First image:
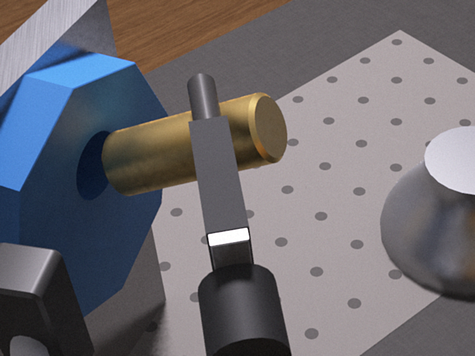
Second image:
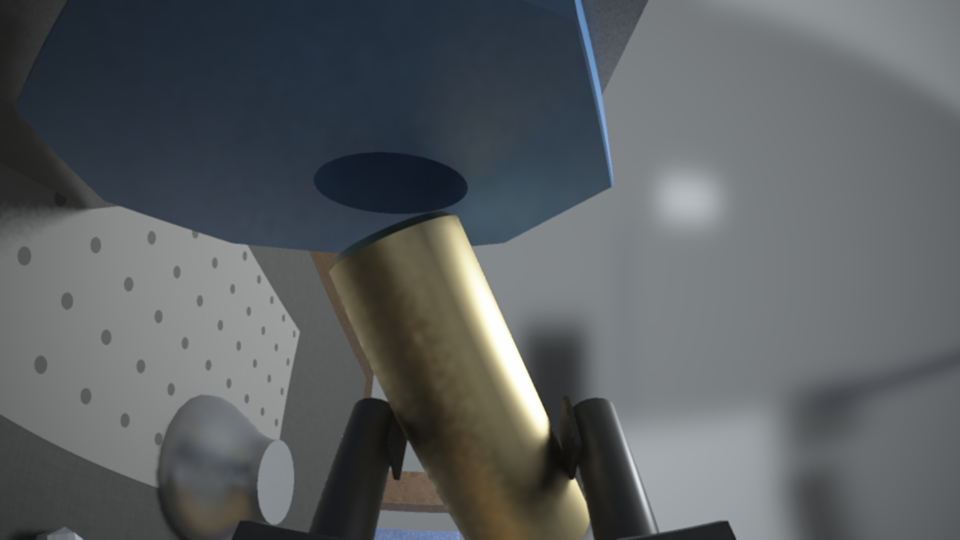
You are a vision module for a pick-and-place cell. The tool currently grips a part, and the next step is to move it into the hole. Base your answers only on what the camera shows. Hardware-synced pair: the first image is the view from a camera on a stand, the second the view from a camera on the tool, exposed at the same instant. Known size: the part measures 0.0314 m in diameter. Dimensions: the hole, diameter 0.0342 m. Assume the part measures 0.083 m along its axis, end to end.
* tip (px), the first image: (120, 164)
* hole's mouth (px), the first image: (97, 165)
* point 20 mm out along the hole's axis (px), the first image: (133, 176)
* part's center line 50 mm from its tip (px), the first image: (207, 142)
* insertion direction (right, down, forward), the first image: [-0.89, -0.25, 0.38]
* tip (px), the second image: (390, 237)
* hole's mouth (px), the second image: (390, 188)
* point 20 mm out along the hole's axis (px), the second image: (384, 277)
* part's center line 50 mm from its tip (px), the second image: (481, 434)
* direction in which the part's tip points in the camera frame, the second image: [-0.41, -0.91, 0.00]
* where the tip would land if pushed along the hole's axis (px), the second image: (393, 197)
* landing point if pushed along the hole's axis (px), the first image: (103, 159)
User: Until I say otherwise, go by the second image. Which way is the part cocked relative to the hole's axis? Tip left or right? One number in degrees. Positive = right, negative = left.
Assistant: -26.2
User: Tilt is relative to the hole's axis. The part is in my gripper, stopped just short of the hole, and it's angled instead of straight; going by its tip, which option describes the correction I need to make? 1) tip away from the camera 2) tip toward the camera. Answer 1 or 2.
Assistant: 1
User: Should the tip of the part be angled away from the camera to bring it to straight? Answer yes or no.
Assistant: yes
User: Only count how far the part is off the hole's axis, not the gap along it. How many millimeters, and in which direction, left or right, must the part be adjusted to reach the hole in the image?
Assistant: 1 mm, left
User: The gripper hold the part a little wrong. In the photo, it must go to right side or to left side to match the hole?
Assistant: Left side
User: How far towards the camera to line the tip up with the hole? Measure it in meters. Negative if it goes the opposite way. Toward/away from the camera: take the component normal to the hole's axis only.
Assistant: 0.005
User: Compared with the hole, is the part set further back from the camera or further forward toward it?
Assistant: Further back
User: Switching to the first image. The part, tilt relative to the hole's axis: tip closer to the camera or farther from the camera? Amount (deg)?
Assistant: farther, 12.6°
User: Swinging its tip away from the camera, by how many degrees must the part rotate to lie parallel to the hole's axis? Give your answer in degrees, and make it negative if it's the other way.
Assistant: -12.6
